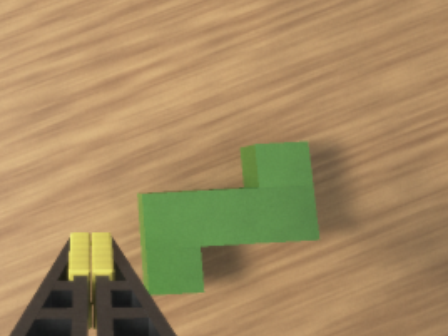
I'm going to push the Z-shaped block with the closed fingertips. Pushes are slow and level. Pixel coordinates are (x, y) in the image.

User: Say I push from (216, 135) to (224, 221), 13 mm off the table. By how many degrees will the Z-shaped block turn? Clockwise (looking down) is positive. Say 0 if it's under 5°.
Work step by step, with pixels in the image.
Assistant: In the image, it goes mostly down.
The center of mass is at (223, 215).
The push's line passes through the center of mass.
Pushing down, through the center of mass, slides it with almost no turn.
Answer: 0
